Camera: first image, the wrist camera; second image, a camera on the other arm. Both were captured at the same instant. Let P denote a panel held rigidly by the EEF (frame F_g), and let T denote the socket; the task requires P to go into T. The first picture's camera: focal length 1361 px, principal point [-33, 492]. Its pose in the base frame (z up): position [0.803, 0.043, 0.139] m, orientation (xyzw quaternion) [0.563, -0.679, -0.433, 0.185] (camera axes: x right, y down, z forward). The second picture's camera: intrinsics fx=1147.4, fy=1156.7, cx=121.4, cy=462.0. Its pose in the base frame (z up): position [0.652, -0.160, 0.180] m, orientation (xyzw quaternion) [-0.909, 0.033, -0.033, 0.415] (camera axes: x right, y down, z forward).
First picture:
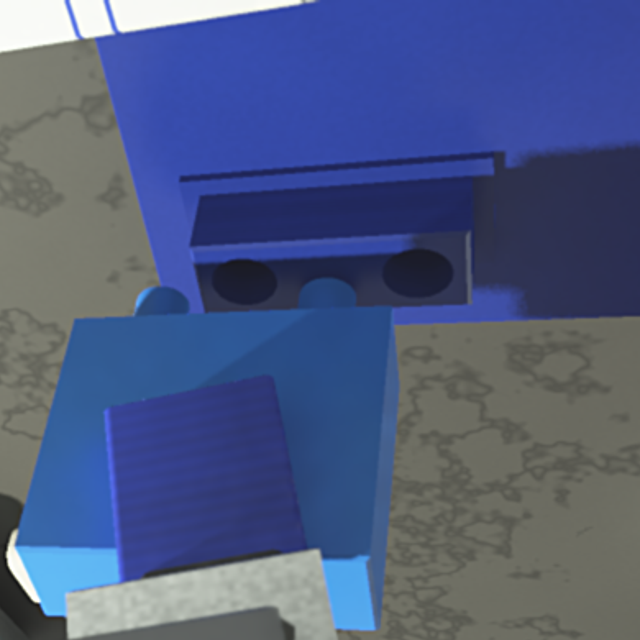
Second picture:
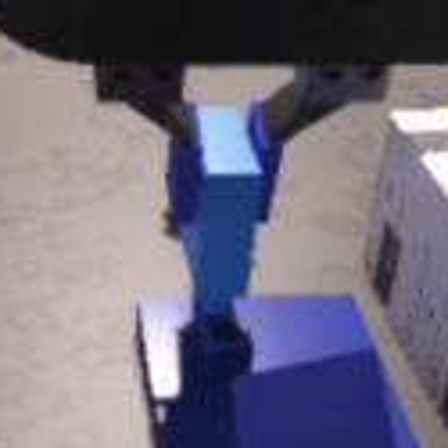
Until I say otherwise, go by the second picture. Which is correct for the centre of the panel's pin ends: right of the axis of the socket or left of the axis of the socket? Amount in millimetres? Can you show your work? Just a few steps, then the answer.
Tip at [208, 289], socket at [223, 310]
Gap along the axis ≈ 0.2 mm
Pushed straight in, it lands at [208, 289]
Its miss has a component of 16.9 px left
Scale that way ≈ 4.24 px/mm
Offset = 16.9 / 4.24 = 4.0 mm
Answer: Left, 4.0 mm

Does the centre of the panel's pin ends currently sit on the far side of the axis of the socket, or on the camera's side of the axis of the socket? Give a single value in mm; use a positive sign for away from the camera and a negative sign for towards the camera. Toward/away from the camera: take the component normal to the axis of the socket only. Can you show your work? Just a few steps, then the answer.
The second picture: tip at [208, 289], socket at [223, 310]
The first picture: tip at [244, 297], socket at [328, 278]
Let g be the gap along the axis, d the offset away from the second picture's camera, and s the offset to the right in the second picture
s ≈ -4.0 mm
In the second picture it looks 4.7 mm out along the axis: 0.84 g + 0.55 d = 4.7
In the first picture it looks -8.6 mm across the axis (right is positive): -1.0 d + 0.02 s = -8.6
Solving: g = 0.0 mm, d = 8.5 mm
Answer: 8.5
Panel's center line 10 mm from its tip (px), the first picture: [232, 366]
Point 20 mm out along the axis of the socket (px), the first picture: [310, 424]
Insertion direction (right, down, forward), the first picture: [0.24, -0.80, 0.56]
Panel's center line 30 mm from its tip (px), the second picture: [219, 173]
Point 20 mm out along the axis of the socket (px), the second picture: [231, 234]
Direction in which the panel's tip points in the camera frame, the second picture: [-0.03, 0.76, 0.65]
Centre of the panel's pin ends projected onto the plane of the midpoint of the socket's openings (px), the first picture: [244, 296]
